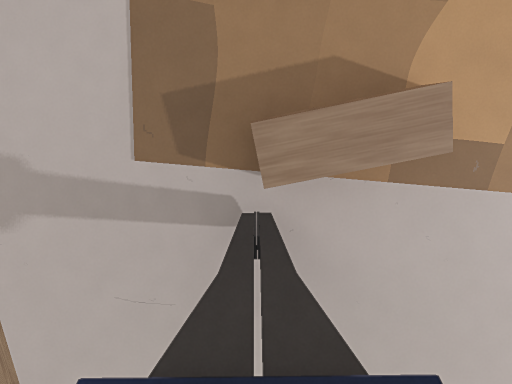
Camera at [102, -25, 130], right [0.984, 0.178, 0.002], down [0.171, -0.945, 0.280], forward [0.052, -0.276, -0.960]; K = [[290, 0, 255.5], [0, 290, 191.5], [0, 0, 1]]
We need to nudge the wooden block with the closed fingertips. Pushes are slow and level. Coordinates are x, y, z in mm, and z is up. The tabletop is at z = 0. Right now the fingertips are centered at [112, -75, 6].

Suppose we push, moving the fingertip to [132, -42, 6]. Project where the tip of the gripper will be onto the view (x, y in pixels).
[315, 160]

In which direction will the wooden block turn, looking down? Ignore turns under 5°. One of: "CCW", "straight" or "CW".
CW

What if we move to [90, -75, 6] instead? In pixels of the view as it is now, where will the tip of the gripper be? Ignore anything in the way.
[209, 215]
